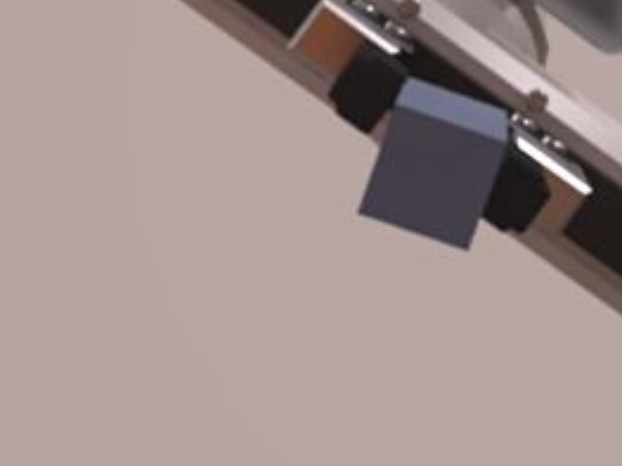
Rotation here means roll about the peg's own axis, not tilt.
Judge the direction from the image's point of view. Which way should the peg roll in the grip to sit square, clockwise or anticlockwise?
clockwise
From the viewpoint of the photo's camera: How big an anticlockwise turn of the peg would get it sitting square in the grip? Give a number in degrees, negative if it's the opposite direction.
-16.8
